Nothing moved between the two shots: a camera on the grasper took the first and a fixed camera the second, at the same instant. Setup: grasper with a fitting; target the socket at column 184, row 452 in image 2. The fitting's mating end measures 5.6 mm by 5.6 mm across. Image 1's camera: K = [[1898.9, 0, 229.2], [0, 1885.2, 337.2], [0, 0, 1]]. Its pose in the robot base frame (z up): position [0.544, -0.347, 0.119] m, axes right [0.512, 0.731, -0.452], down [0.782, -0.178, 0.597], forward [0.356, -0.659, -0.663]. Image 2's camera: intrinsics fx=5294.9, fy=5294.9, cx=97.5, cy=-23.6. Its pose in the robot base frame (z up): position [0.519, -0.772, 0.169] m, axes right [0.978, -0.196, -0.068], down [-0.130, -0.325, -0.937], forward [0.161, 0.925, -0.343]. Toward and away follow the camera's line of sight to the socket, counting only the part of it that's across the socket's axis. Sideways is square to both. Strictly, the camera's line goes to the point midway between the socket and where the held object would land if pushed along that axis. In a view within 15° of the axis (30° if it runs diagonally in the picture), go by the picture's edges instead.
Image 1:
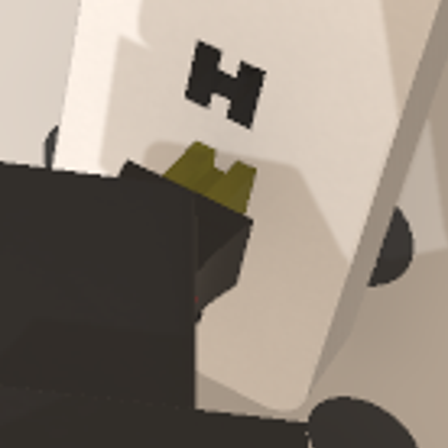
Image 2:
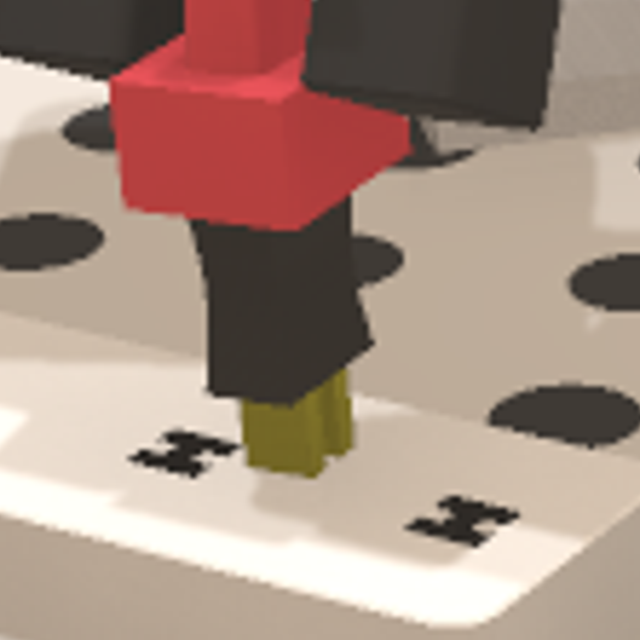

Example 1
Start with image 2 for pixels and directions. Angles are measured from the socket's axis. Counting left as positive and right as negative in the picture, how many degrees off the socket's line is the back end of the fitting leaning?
3°

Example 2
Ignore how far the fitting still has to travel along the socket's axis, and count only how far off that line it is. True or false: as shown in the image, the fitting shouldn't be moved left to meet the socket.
False

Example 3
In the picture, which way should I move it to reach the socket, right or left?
left

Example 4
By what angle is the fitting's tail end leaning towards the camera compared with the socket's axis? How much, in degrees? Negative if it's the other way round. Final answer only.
-1

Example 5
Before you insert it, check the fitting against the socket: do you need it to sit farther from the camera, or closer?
Farther

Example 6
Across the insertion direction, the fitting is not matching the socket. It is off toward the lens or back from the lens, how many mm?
Toward the lens, 3.5 mm.
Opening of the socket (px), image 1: (224, 85)
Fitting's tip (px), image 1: (221, 180)
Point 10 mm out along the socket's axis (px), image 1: (162, 153)
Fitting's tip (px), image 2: (301, 458)
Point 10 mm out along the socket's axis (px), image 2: (175, 322)
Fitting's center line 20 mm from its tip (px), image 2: (269, 190)
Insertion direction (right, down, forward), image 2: [0.07, 0.94, 0.34]
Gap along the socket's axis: 0.07 cm
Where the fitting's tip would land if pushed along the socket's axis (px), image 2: (301, 467)
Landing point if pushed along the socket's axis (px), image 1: (225, 175)

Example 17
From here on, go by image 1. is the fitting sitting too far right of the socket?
yes
